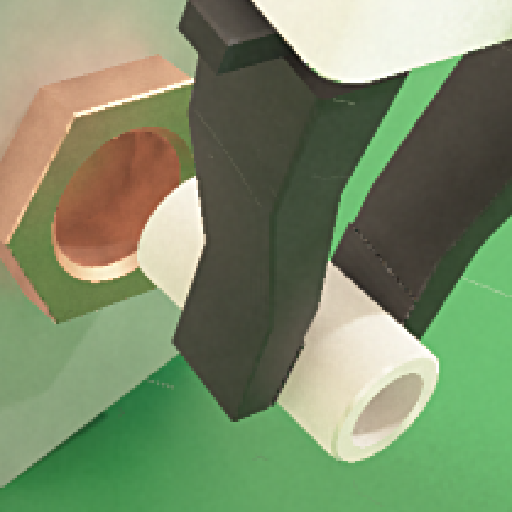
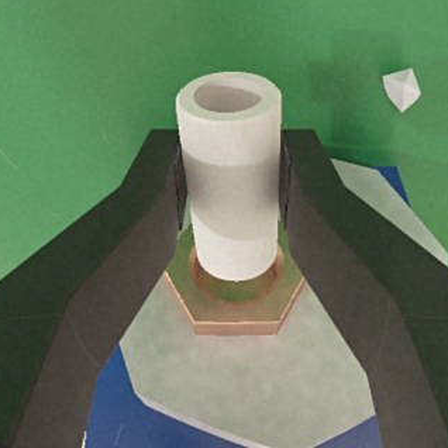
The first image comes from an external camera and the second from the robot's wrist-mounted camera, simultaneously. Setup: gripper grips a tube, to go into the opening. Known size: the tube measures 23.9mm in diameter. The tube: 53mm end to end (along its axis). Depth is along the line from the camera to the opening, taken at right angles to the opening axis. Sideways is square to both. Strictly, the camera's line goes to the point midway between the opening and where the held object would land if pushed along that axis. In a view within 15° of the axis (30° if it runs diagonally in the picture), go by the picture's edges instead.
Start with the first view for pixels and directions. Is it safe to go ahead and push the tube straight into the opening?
Not yet. Tilt the tube's back end 4° up in the image and 6° towards the camera, pivoting on its tip. Move the tube 4.7 mm down in the image and 5.0 mm away from the camera. Then guide it straight in.
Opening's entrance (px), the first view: [124, 205]
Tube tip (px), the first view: [190, 225]
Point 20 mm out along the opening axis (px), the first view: [189, 258]
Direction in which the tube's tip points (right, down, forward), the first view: [-0.61, -0.63, 0.47]
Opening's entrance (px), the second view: [236, 262]
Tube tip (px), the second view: [236, 249]
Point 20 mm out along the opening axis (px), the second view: [236, 229]
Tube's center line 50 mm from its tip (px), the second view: [228, 106]
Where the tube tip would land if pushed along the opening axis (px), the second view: [237, 279]
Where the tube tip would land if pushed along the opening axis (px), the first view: [127, 175]

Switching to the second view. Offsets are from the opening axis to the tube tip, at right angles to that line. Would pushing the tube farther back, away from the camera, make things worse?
No

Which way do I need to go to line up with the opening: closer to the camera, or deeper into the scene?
Deeper into the scene.

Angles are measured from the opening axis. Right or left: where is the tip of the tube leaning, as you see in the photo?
right

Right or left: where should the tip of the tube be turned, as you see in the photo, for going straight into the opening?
left
